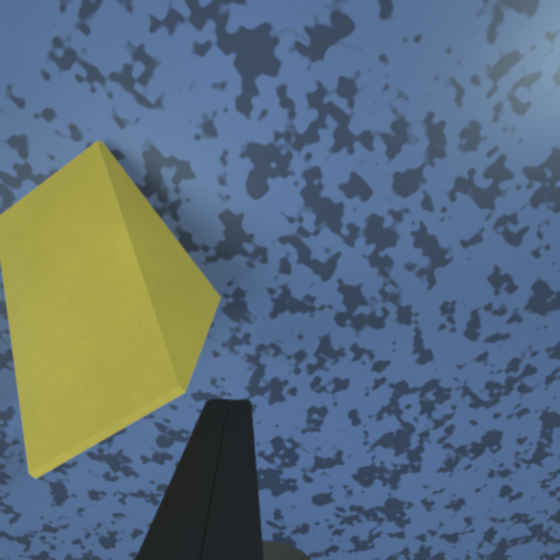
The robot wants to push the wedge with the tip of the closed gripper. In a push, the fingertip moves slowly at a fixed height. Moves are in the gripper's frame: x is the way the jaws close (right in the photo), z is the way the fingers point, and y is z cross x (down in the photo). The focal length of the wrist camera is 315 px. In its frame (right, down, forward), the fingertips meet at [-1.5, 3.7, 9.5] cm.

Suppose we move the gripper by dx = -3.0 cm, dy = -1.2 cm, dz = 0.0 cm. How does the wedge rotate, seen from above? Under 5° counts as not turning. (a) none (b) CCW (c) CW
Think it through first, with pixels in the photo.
The push goes from [229, 403] to [121, 367].
In the photo, it goes mostly left.
The center of mass is at [111, 300]. Projected to the push's height, it's at [98, 311].
The push's line passes below the center of mass.
Pushing left, below the center of mass, turns it clockwise.
Answer: c
